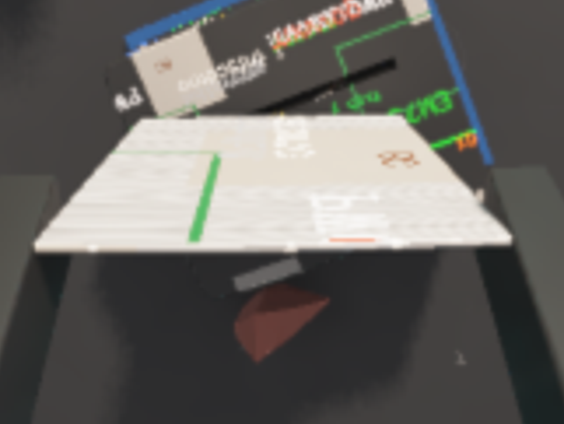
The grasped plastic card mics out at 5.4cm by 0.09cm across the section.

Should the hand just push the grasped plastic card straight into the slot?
No. Tilt the grasped plastic card's rear end 6° left and 5° down in the image, pivoting on its tip. Twist it 22° counterclockwise, as seen from its rear end. Then push it straight in.
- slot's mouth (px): (275, 108)
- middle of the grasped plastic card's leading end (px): (270, 119)
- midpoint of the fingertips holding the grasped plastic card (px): (272, 217)
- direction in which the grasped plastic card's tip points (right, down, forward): [-0.02, -0.17, 0.99]

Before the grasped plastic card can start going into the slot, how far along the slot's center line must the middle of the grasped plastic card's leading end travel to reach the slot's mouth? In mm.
Unclear when looking along the axis: probably 1 to 21 mm. A look from the side would help.
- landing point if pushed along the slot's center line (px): (274, 110)
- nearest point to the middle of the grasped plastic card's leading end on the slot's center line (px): (271, 117)
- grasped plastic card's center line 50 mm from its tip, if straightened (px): (236, 198)
